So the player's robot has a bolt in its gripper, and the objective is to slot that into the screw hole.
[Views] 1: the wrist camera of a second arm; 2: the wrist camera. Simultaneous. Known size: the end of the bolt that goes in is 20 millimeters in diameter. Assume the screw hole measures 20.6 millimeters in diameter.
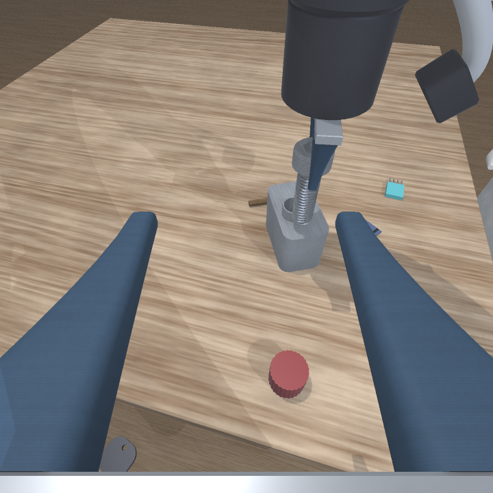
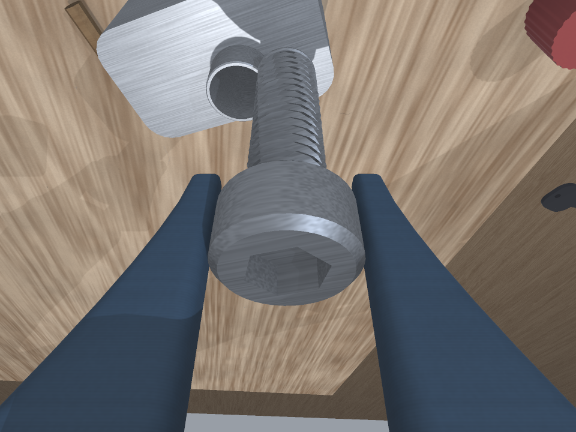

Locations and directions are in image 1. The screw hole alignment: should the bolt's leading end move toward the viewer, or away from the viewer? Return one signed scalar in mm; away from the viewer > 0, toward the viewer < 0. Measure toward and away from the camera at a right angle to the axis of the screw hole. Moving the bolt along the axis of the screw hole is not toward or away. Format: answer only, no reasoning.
+15.7
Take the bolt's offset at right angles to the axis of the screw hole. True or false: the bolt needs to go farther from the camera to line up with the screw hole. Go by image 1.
True
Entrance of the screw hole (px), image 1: (294, 204)
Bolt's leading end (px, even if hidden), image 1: (301, 217)
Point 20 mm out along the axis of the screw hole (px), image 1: (296, 189)
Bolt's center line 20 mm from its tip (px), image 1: (304, 202)
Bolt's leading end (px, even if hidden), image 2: (286, 75)
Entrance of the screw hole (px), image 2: (239, 94)
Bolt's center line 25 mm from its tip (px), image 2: (286, 118)
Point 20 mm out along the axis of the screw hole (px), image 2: (233, 128)
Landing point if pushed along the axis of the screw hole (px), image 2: (286, 74)
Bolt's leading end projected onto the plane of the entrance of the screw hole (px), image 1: (301, 217)
